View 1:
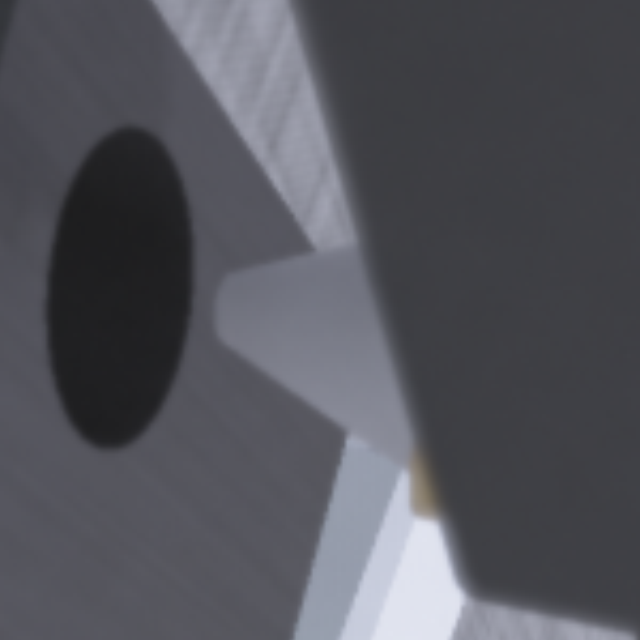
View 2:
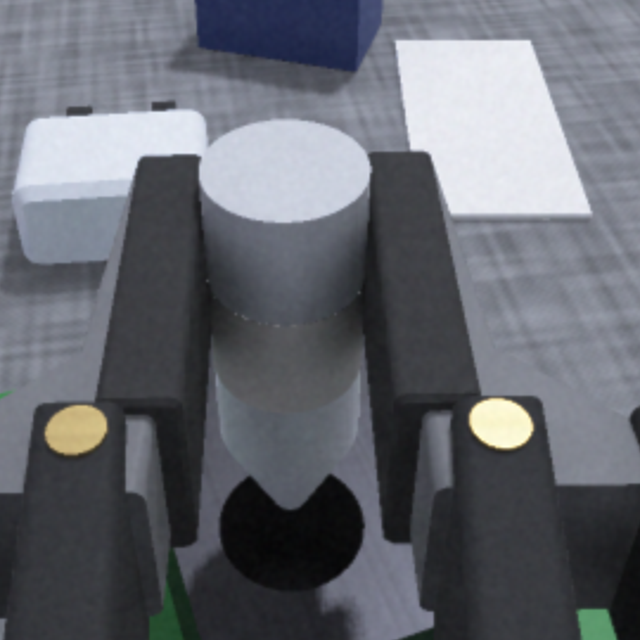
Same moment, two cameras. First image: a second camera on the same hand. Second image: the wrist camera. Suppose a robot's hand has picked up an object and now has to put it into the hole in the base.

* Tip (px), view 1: (229, 308)
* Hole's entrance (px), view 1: (125, 292)
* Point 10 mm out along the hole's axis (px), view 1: (274, 323)
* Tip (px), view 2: (290, 495)
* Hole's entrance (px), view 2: (291, 523)
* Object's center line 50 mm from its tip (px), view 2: (285, 194)
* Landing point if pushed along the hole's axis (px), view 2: (290, 526)
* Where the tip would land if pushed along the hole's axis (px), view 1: (123, 286)
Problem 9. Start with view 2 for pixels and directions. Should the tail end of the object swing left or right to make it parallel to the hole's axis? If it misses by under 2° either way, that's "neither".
neither
